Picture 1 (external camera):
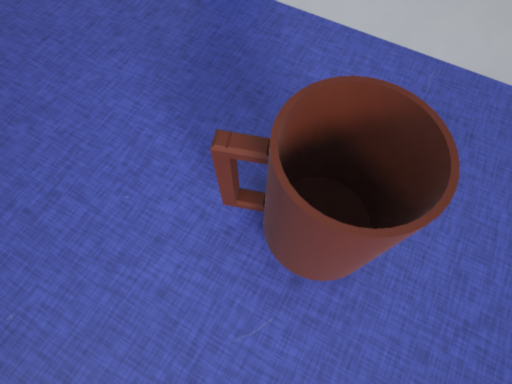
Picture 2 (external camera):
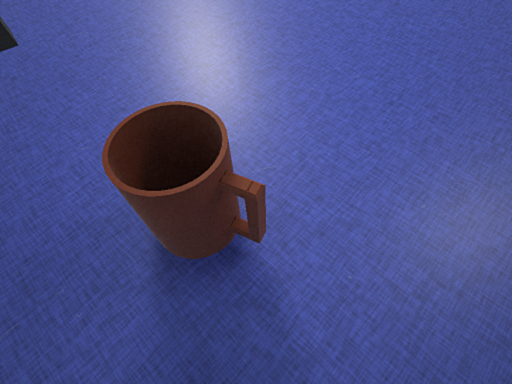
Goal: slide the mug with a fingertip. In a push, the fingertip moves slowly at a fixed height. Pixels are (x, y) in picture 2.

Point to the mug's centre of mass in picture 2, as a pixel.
(193, 195)
